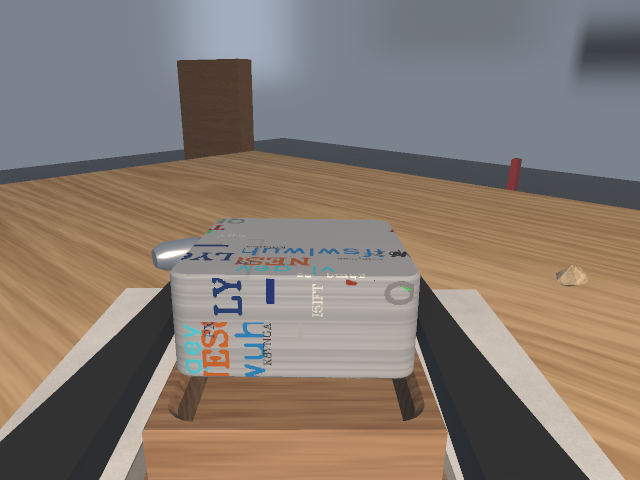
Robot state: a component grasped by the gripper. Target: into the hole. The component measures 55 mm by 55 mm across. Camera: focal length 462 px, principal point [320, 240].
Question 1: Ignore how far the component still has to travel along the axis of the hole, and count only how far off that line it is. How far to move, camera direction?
2.0 mm toward the camera.
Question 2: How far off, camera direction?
2.0 mm too far from the camera.
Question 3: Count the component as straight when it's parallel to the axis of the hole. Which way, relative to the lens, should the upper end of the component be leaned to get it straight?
Toward the lens
